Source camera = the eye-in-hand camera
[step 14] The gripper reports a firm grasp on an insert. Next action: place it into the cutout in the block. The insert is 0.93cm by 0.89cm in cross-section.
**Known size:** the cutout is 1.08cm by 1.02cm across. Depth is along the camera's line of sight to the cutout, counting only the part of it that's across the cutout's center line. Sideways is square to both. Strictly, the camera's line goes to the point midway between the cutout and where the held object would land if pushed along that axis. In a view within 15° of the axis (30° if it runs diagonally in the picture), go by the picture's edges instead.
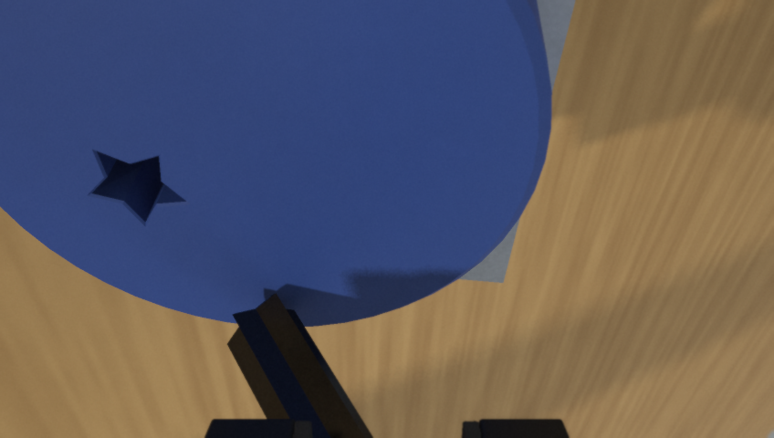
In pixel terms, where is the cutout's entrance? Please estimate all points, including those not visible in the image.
(135, 187)
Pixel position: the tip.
(257, 318)
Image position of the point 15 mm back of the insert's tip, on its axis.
(314, 415)
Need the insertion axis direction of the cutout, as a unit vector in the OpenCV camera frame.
[0.07, -0.69, 0.72]
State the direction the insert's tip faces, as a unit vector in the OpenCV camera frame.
[-0.52, -0.66, 0.54]
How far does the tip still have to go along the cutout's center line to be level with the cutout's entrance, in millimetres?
2.7 mm
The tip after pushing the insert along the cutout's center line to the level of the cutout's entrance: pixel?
(262, 301)
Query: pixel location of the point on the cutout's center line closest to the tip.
(127, 203)
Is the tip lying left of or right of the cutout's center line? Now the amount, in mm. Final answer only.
right, 18.1 mm
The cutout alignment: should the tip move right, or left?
left
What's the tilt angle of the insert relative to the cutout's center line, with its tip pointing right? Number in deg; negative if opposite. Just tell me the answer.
-35
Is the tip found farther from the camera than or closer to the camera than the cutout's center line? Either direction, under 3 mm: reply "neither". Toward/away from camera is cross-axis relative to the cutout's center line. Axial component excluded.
farther
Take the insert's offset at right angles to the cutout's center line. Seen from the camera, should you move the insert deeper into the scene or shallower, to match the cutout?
Shallower
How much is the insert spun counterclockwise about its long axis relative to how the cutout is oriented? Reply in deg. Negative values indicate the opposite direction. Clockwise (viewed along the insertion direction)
6
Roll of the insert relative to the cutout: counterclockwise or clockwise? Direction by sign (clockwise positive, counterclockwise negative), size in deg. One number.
-6
